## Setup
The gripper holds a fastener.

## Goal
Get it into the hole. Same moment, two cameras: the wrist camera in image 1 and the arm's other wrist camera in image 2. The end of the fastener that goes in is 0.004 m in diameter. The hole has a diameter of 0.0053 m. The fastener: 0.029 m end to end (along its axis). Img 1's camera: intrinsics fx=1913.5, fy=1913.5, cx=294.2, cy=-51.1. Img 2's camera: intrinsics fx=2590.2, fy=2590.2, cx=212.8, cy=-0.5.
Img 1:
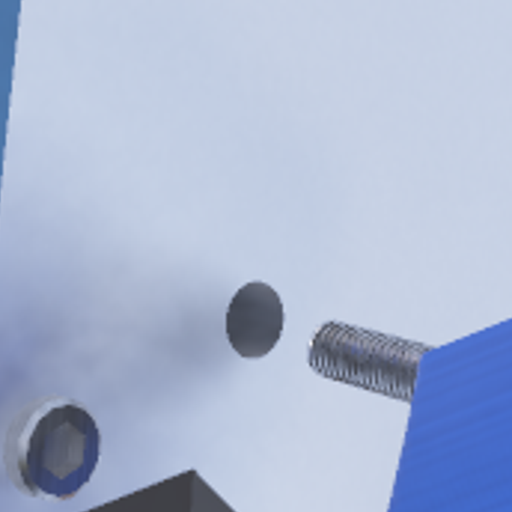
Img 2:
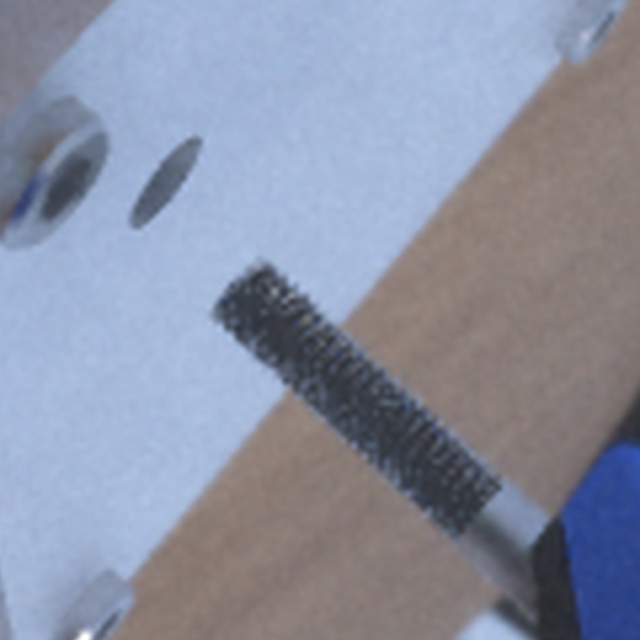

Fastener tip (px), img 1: (327,347)
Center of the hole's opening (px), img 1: (255,320)
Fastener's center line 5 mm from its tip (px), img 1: (379,362)
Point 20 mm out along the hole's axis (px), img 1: (468,347)
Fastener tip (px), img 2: (238,287)
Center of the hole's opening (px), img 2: (165,182)
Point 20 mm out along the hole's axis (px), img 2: (517,443)
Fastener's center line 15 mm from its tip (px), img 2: (480,511)
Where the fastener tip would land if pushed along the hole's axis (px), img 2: (148,219)
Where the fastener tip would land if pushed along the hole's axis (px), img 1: (274,340)
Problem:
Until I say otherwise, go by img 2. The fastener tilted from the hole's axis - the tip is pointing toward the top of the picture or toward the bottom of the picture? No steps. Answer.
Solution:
Up
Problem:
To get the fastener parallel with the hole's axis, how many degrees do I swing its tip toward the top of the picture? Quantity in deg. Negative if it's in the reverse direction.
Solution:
-6
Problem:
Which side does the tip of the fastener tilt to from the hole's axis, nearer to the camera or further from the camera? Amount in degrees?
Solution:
Further, 1°
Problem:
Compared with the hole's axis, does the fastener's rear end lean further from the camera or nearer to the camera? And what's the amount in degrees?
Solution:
Nearer, 1°
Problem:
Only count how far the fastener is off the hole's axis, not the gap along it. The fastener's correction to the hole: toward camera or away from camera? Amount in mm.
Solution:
Toward camera, 1 mm.
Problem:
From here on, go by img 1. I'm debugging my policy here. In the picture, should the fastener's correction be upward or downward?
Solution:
Upward
